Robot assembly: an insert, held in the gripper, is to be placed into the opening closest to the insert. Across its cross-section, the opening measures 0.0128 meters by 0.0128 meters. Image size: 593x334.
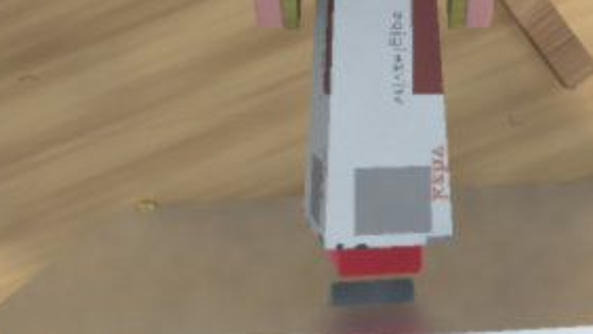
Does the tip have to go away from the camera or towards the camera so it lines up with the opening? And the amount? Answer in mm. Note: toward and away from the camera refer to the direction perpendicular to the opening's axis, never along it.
Towards, 1.1 mm
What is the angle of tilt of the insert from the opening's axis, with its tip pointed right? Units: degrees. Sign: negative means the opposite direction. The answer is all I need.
-3
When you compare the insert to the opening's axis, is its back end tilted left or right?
Right
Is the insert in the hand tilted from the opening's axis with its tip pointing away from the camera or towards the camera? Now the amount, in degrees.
0°
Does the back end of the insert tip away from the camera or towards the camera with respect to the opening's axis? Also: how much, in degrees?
0°
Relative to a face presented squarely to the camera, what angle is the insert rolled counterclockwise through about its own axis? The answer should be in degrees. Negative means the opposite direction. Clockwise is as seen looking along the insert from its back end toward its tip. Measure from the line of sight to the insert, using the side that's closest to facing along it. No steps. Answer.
11
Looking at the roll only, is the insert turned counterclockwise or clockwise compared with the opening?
Counterclockwise
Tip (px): [373, 264]
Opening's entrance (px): [371, 291]
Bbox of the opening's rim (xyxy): [327, 277, 416, 306]
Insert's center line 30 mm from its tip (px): [373, 65]
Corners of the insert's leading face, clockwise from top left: [328, 257], [402, 253], [420, 272], [340, 277]
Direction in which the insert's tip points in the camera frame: [0.00, 1.00, 0.00]
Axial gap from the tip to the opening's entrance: 3.7 mm
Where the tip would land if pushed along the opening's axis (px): [374, 289]
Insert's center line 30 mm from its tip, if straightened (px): [362, 66]
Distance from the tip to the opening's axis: 1.2 mm
